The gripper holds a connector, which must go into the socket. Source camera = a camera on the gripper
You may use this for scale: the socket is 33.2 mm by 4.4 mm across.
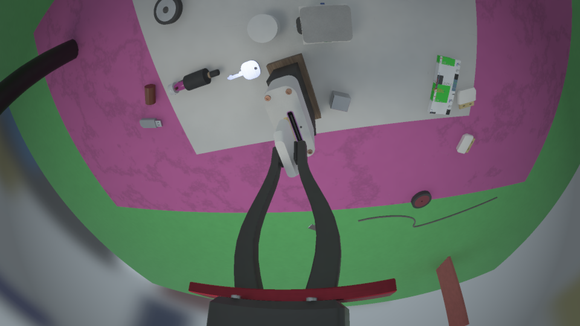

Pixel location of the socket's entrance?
(295, 128)
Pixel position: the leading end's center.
(291, 135)
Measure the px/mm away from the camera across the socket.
1.0
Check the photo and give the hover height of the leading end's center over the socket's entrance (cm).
1.91 cm
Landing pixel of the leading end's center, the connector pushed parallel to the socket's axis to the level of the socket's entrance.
(293, 124)
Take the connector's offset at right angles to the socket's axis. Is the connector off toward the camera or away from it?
toward
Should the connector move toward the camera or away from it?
away
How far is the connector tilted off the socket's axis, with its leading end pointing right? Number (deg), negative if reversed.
+3.5
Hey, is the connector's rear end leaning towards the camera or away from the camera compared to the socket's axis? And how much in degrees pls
Away, 1.3°
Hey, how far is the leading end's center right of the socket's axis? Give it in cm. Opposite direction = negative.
-0.25
